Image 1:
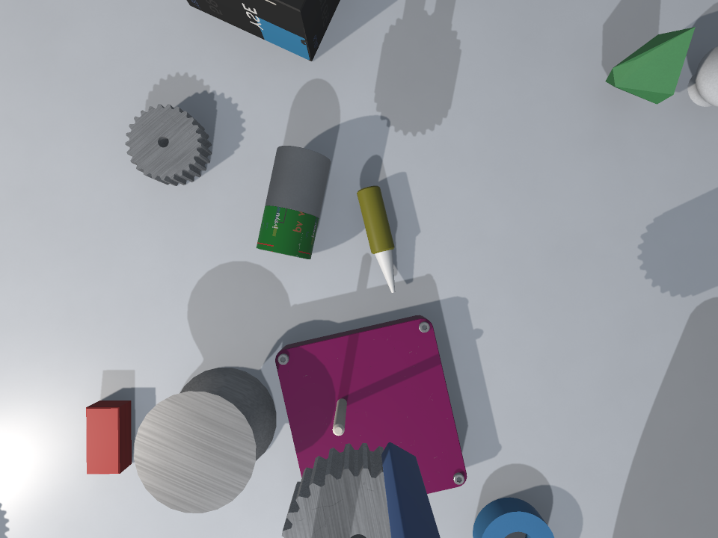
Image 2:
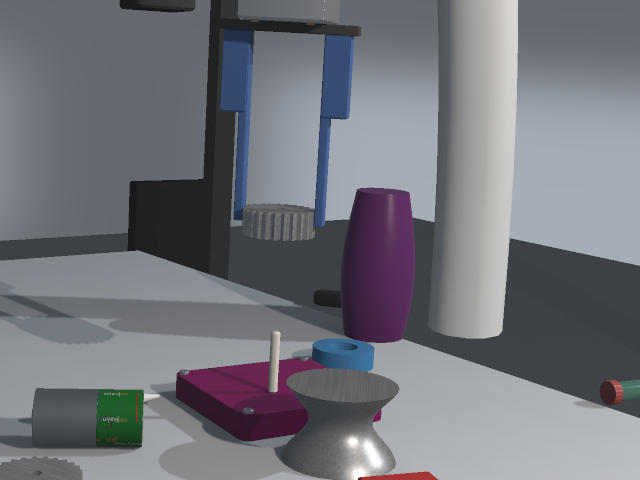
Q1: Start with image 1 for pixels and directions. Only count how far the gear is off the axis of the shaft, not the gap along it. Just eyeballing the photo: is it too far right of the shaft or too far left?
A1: It's too far right.
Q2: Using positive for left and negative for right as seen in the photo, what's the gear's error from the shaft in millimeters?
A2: -10.3 mm
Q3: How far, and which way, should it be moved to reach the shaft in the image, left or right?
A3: 10.3 mm left
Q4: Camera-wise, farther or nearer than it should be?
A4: Farther
